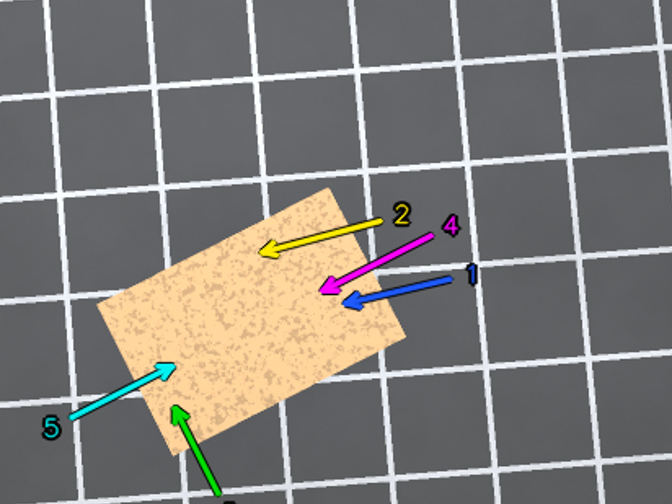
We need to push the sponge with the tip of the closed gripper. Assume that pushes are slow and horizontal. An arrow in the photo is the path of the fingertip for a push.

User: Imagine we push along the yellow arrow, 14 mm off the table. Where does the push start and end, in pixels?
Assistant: From (380, 221) to (262, 252)

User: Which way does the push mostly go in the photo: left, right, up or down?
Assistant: left

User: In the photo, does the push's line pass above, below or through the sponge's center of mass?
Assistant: Above it

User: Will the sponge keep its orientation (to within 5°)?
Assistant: No
